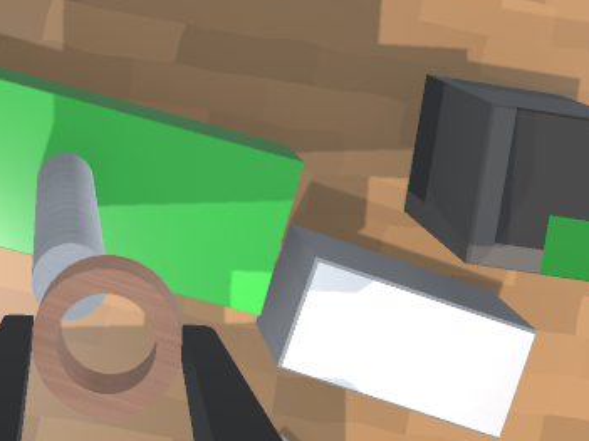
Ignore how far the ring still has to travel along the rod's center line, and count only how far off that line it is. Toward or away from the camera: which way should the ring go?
Toward the camera
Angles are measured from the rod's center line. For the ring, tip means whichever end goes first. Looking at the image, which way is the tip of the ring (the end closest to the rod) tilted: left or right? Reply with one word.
right
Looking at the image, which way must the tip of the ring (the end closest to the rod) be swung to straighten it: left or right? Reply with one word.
left
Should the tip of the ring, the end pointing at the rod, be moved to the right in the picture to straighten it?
No
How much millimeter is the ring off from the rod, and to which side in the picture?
4.6 mm to the right
